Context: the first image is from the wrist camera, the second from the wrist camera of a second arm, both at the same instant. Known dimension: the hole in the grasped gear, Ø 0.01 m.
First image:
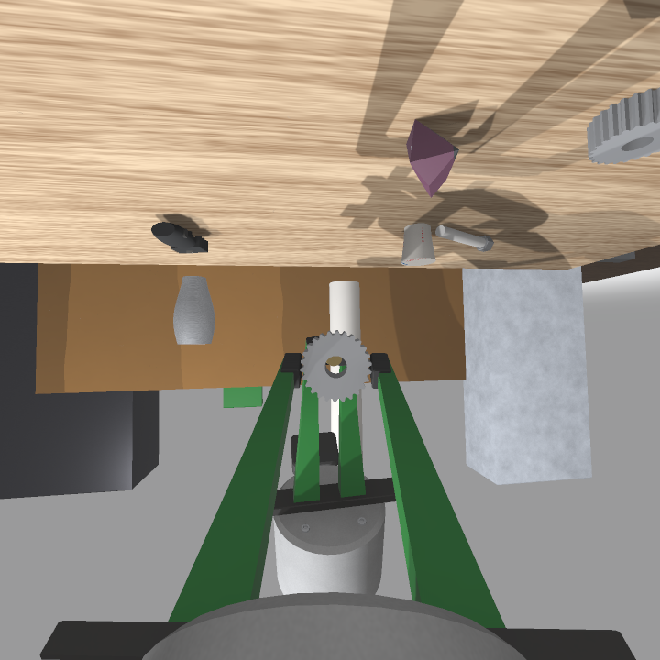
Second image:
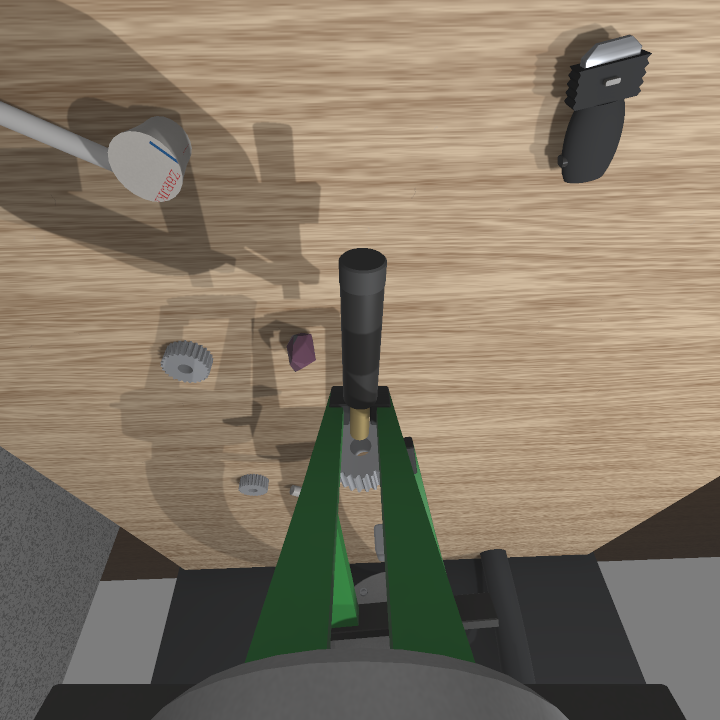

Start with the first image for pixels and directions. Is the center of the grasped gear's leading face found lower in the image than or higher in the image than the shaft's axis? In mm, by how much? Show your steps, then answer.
Leading end at [336, 363], shaft at [334, 357]
Gap along the axis ≈ 9.1 mm
Pushed straight on, it lands at [333, 360]
Its miss has a component of 2.9 px toward the bottom of the picture
Scale that way ≈ 1.95 px/mm
Offset = 2.9 / 1.95 = 1.5 mm
Answer: 1.5 mm lower

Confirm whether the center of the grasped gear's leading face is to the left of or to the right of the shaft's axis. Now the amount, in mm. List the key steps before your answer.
Leading end at [336, 363], shaft at [334, 357]
Gap along the axis ≈ 9.1 mm
Pushed straight on, it lands at [333, 360]
Its miss has a component of 1.0 px to the left
Scale that way ≈ 1.93 px/mm
Offset = 1.0 / 1.93 = 0.5 mm
Answer: 0.5 mm left

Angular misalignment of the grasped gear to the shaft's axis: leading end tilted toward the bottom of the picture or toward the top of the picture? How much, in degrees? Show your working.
Leading end at [336, 363]
10 mm back along its center line: [336, 366]
If it were straight, that would be at [339, 365]
The difference has a component of 0.3 px toward the bottom of the picture
At about 2.19 px/mm, that's 0.3 / 2.19 = 0.1 mm
Its rear end leans asin(0.1 / 10) = 1° that way, so its leading end points toward the top of the picture
Answer: 1° up

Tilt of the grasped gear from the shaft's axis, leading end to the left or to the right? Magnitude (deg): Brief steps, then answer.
Leading end at [336, 363]
10 mm back along its center line: [336, 366]
If it were straight, that would be at [339, 365]
The difference has a component of 3.7 px to the left
At about 2.16 px/mm, that's 3.7 / 2.16 = 1.7 mm
Its rear end leans asin(1.7 / 10) = 10° that way, so its leading end points to the right
Answer: 10° right

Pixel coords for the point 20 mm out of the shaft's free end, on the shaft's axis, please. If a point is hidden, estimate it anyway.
[341, 362]

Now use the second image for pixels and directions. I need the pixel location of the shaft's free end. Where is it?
[359, 432]

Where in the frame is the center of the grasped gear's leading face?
[360, 446]

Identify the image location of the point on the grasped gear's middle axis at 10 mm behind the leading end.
[363, 457]

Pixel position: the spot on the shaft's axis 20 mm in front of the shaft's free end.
[359, 456]

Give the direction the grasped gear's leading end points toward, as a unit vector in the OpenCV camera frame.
[-0.16, -0.71, -0.69]

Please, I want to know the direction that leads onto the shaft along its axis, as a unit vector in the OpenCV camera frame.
[0.01, -0.71, -0.70]

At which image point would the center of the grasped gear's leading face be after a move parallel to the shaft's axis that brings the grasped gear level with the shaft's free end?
[360, 434]
